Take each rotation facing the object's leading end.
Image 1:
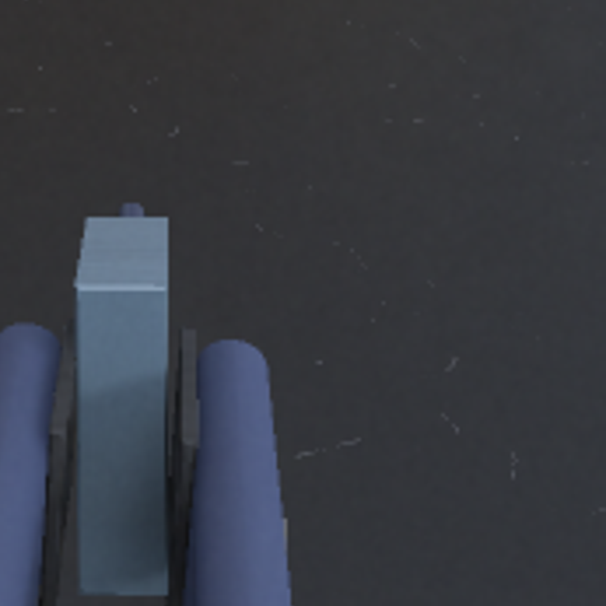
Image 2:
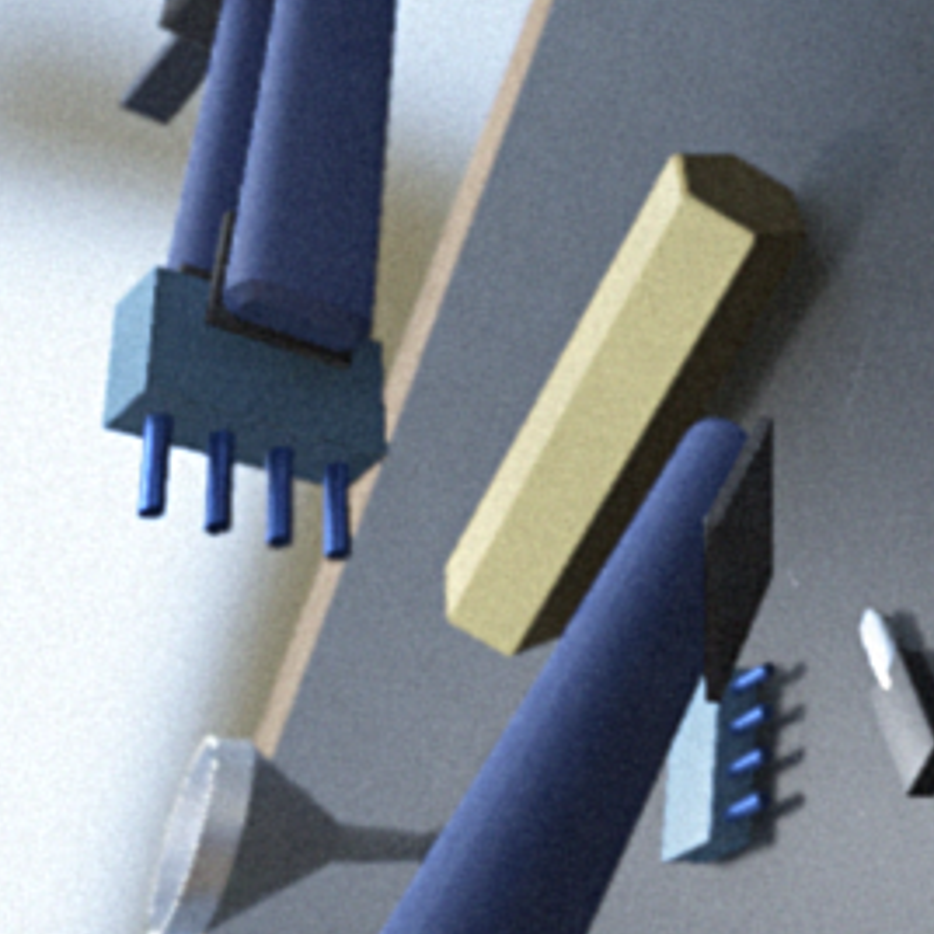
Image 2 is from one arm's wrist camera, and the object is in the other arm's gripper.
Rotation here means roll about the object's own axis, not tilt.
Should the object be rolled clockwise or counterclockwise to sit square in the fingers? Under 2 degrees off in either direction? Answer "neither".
counterclockwise
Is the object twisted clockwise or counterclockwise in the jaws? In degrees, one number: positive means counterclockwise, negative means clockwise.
-4
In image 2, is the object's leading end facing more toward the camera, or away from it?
toward
